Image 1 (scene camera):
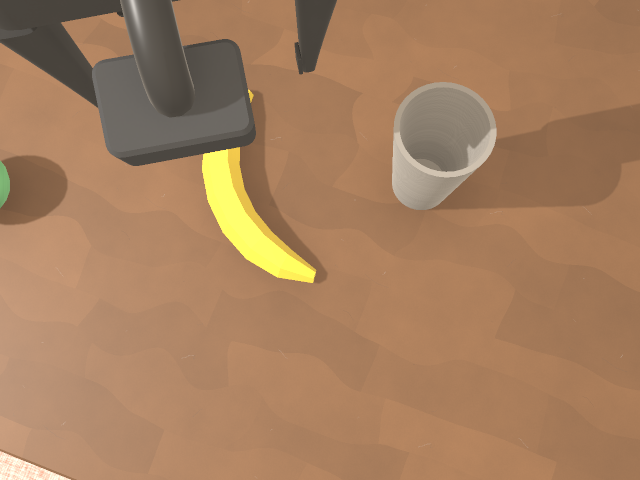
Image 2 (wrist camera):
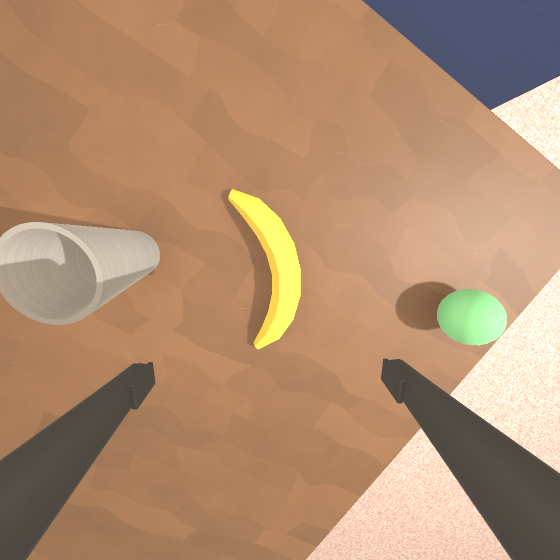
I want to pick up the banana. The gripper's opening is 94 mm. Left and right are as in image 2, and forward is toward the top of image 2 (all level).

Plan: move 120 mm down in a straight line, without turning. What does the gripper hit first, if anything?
Nothing
